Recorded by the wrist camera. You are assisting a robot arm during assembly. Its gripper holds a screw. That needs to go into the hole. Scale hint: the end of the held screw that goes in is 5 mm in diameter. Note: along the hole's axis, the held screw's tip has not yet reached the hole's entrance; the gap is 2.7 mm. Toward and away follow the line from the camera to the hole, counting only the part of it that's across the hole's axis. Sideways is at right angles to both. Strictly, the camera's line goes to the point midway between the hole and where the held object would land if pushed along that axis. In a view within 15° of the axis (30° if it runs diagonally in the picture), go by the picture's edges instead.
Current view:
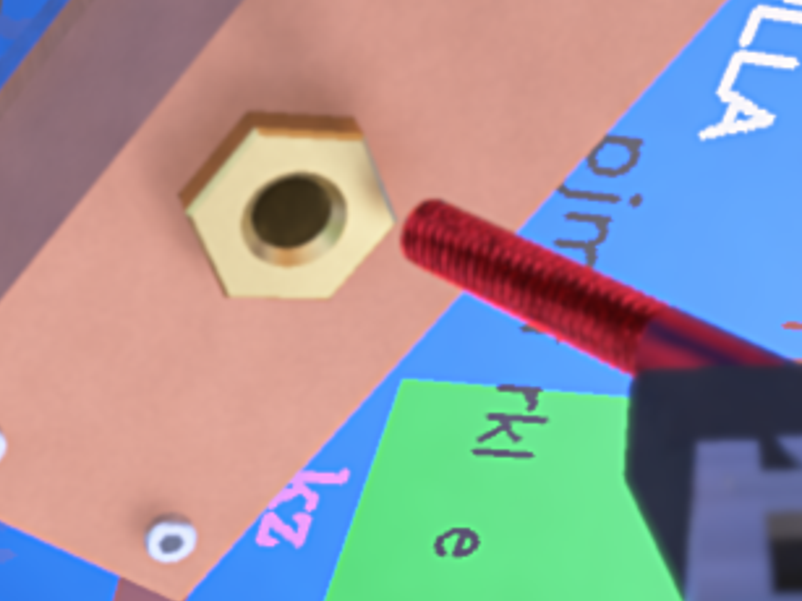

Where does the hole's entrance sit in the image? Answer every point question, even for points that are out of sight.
[294, 220]
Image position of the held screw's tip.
[424, 230]
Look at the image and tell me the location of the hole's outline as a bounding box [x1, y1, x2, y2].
[253, 183, 335, 255]
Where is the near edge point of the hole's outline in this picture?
[277, 189]
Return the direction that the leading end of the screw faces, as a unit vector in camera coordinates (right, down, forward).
[-0.60, -0.26, 0.76]
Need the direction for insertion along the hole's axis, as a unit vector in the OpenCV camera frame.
[-0.19, -0.42, 0.89]
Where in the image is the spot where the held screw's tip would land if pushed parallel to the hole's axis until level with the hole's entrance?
[411, 210]
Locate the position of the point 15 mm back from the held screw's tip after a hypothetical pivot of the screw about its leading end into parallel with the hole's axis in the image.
[503, 358]
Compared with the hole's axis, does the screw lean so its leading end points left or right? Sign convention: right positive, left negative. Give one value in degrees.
-25
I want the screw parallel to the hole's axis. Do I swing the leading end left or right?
Right
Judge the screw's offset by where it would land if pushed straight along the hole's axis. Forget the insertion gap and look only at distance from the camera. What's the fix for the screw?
Move it toward the camera.
